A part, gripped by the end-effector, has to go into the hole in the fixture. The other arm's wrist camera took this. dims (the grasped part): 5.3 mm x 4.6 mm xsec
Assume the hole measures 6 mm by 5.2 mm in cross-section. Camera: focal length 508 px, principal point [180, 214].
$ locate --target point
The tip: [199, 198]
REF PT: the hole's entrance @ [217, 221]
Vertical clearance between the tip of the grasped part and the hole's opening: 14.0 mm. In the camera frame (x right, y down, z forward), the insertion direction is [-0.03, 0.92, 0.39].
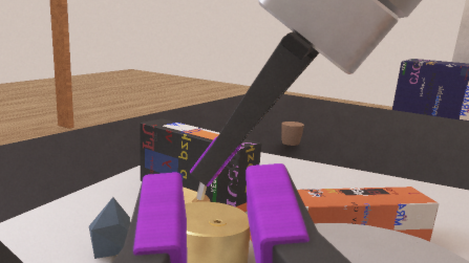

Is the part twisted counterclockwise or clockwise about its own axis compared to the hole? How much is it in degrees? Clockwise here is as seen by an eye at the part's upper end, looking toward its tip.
Can't tell exactly from this view: probably between 24° clockwise and 39° counterclockwise. A closer look or another angle would help.

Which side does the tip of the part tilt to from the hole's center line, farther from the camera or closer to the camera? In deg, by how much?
Can't tell exactly from this view: somewhere between 19° closer and 16° farther. A closer look or another angle would help.

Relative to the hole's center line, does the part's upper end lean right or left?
Right

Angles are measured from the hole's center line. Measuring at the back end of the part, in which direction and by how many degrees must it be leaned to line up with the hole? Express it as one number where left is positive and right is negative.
+10°

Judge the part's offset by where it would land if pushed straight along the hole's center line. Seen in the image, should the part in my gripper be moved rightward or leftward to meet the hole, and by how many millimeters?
Rightward, 13.1 mm

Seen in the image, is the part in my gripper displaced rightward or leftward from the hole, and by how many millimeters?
Leftward, 13.1 mm

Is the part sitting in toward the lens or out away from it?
out

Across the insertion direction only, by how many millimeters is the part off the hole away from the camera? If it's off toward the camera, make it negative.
+4.6 mm
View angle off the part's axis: 64°
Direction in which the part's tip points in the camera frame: [-0.20, 0.85, 0.48]
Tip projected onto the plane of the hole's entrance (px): [198, 217]
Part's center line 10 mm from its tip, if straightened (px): [200, 185]
